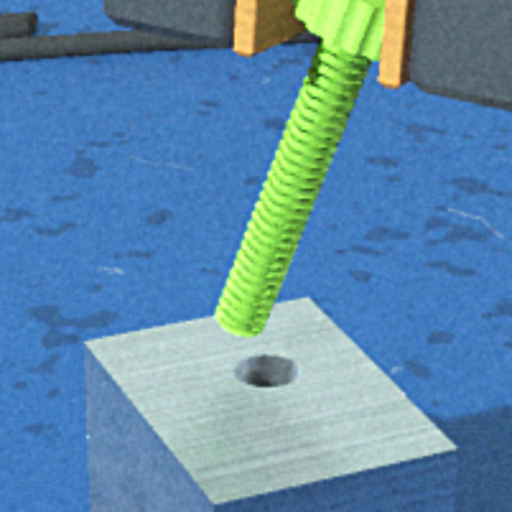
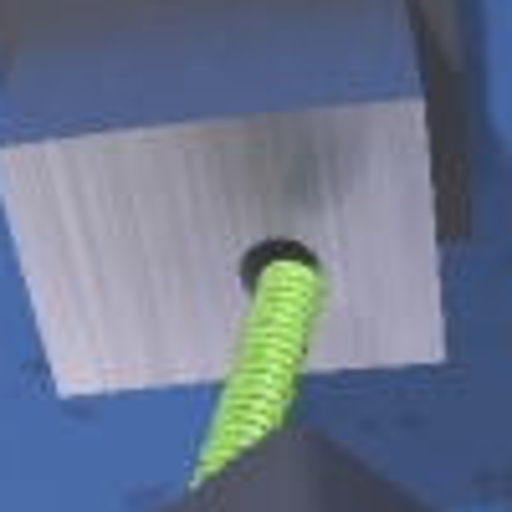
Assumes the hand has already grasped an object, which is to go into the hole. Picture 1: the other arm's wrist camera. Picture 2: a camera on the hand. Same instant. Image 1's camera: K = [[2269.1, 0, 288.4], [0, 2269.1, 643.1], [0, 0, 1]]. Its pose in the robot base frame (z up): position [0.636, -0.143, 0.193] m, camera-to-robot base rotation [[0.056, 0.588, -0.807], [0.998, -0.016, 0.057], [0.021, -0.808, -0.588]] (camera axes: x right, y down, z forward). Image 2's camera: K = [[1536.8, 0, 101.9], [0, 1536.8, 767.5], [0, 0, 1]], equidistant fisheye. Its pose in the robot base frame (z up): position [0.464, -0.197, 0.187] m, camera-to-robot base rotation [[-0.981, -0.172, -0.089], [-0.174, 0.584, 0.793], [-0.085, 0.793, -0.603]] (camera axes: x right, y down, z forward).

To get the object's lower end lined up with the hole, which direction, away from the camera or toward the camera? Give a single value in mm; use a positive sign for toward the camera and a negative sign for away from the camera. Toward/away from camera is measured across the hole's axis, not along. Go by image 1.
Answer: +0.2

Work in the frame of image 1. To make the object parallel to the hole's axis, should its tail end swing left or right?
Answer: Left

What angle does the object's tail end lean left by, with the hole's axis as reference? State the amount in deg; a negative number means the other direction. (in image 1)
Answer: -17.2

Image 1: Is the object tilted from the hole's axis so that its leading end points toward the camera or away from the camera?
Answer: Away

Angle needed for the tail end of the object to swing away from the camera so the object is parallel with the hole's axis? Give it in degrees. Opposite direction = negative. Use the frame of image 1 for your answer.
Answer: +9.2
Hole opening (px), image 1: (267, 370)
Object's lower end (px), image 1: (239, 321)
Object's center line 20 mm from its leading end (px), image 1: (307, 147)
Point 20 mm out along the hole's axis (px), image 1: (270, 175)
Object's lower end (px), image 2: (293, 282)
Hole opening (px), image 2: (280, 272)
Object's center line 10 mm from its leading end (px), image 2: (260, 386)
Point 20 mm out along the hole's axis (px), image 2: (280, 438)
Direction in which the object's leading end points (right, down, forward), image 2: [0.29, -0.89, 0.36]
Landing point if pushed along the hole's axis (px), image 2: (293, 245)
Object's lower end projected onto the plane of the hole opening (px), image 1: (238, 369)
